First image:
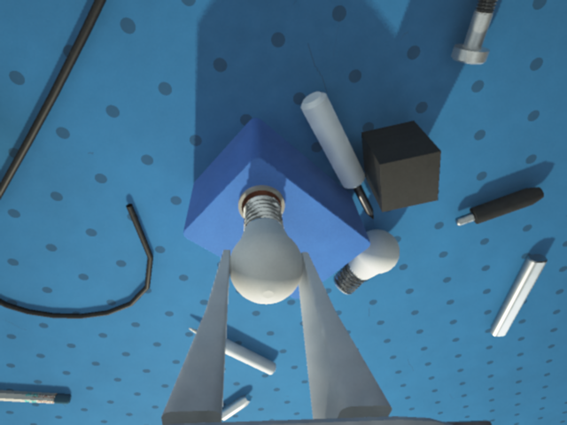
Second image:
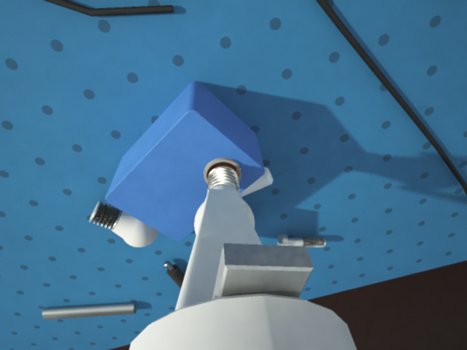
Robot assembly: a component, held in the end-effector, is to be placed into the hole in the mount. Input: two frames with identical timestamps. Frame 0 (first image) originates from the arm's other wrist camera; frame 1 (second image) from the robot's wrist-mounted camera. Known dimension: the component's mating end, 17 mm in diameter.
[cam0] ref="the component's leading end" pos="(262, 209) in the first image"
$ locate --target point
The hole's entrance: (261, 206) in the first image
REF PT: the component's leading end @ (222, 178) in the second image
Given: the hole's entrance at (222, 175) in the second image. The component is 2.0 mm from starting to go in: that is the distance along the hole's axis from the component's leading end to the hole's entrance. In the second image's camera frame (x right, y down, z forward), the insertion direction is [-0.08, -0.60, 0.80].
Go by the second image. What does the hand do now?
It's lined up and straight, so push it straight in.
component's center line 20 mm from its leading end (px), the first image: (264, 239)
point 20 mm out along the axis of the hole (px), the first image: (263, 235)
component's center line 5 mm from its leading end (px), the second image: (223, 183)
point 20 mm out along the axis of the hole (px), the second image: (224, 198)
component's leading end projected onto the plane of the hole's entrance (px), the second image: (222, 175)
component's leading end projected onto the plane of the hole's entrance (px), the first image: (262, 206)

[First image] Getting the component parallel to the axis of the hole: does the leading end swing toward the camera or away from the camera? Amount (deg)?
1° away
